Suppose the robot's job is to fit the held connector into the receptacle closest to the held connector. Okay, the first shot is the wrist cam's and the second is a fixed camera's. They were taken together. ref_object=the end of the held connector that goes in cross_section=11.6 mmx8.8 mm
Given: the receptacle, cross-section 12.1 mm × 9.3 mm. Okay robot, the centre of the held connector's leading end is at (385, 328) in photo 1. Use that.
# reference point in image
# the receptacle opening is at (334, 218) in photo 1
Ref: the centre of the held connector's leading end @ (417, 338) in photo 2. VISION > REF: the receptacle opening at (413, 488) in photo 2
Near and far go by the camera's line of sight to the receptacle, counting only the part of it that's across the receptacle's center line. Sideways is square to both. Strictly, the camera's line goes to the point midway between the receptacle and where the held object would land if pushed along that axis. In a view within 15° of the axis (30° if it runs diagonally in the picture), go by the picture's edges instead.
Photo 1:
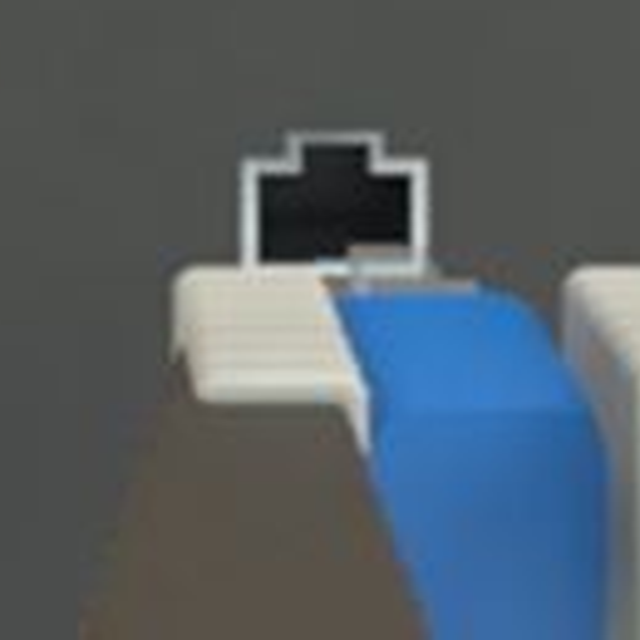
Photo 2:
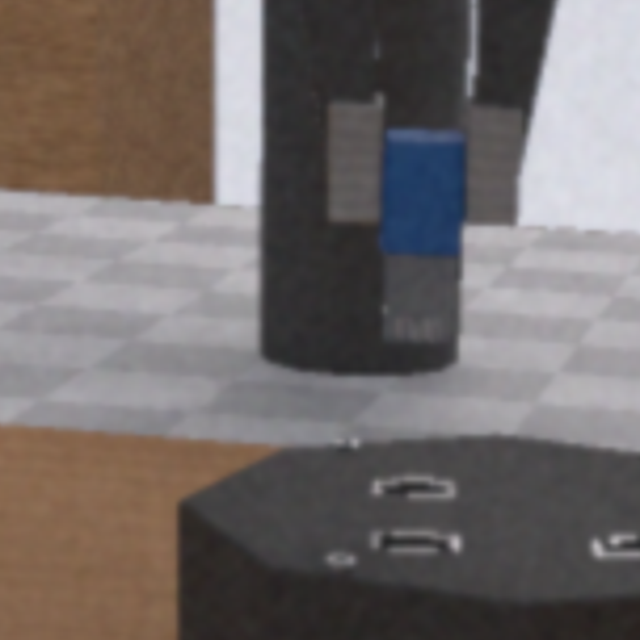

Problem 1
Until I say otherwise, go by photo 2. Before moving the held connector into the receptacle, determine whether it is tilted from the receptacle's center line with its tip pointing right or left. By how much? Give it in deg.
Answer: 0°

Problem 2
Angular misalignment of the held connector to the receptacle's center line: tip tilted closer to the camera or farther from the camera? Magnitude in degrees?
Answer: 0°

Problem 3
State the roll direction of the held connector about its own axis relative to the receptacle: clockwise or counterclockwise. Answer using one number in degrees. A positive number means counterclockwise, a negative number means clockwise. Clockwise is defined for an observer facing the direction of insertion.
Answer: 0
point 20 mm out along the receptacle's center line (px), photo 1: (374, 301)
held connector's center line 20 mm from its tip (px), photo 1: (441, 441)
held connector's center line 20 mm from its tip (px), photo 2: (422, 218)
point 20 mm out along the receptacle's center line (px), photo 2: (417, 373)
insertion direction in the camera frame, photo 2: [-0.04, 0.91, 0.41]
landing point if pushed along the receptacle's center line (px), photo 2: (412, 488)
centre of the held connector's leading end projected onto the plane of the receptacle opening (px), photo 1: (333, 217)
